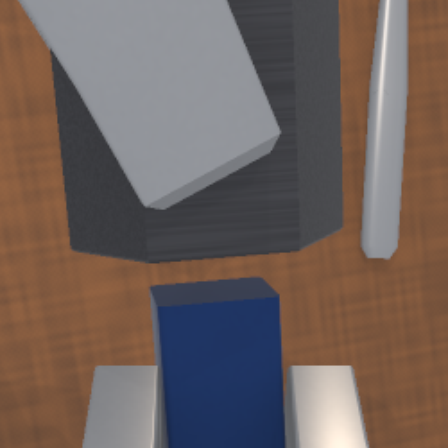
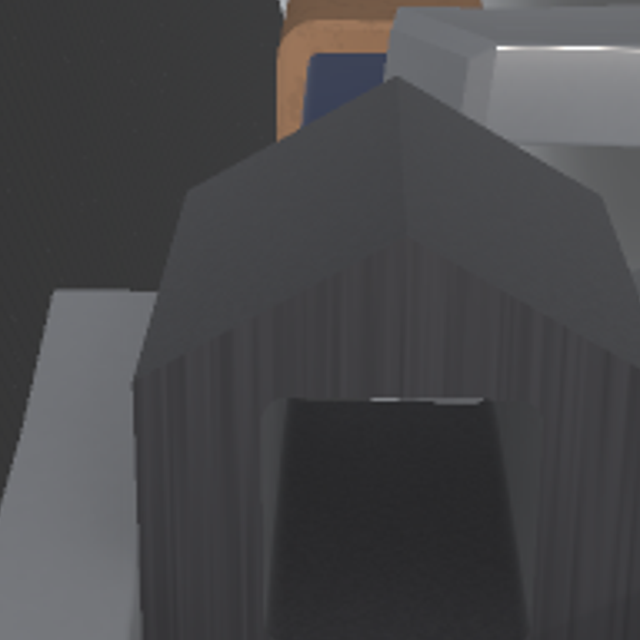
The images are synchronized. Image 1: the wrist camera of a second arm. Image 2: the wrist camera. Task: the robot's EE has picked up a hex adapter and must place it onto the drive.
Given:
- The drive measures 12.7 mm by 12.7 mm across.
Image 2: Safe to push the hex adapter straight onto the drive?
Yes. It's lined up and straight, so slide it straight on.
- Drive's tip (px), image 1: (211, 290)
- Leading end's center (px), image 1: (208, 240)
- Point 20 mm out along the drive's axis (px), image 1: (199, 93)
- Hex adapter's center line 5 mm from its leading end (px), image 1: (205, 192)
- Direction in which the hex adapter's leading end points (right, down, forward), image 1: [0.06, 0.94, 0.33]
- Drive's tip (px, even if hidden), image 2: (390, 277)
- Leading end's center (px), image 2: (391, 304)
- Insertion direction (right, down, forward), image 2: [0.01, -0.42, 0.91]
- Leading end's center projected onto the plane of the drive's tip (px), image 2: (390, 277)
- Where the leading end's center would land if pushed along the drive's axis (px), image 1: (211, 290)
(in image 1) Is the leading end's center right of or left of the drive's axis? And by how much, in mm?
0.0 mm
